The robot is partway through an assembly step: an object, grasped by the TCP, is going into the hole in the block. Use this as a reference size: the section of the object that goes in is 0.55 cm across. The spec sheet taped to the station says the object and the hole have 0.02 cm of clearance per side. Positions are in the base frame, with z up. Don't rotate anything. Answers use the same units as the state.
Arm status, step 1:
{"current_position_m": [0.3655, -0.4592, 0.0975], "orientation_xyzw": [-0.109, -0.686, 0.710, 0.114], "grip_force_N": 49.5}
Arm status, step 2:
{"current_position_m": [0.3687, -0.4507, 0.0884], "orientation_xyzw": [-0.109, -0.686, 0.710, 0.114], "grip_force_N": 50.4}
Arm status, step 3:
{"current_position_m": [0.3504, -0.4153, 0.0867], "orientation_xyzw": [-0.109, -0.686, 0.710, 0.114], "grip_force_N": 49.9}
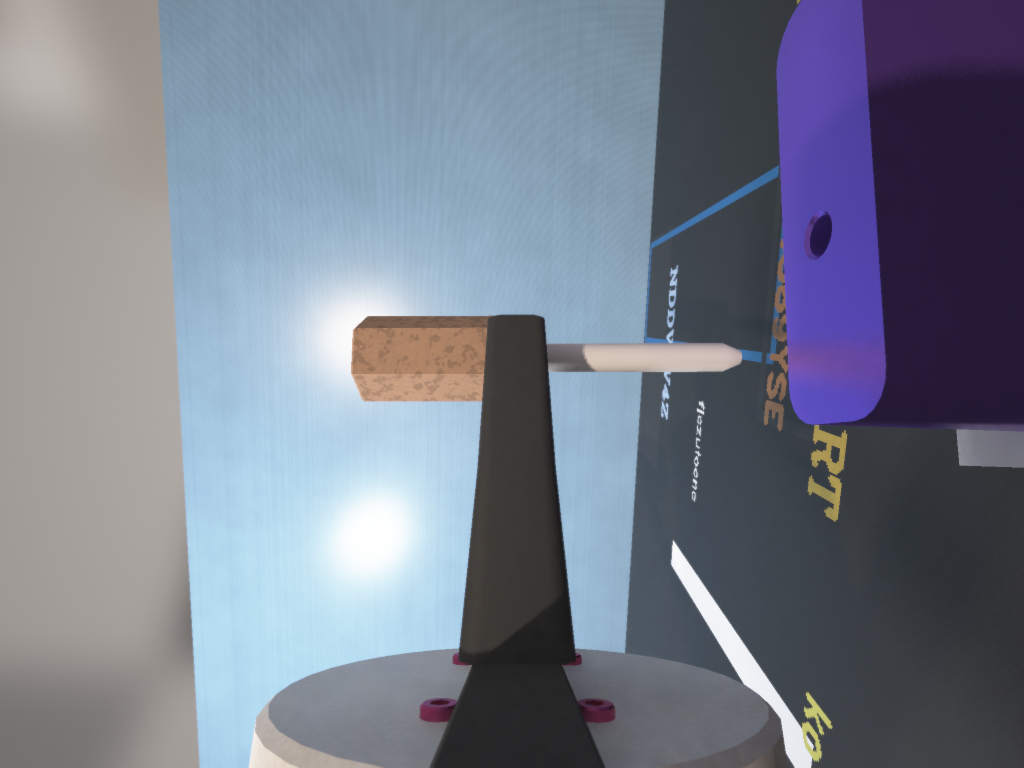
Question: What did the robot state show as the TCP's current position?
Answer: [0.3504, -0.4153, 0.0867]

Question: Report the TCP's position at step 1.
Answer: [0.3655, -0.4592, 0.0975]

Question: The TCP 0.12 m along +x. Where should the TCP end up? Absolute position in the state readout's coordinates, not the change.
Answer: [0.4704, -0.4153, 0.0867]
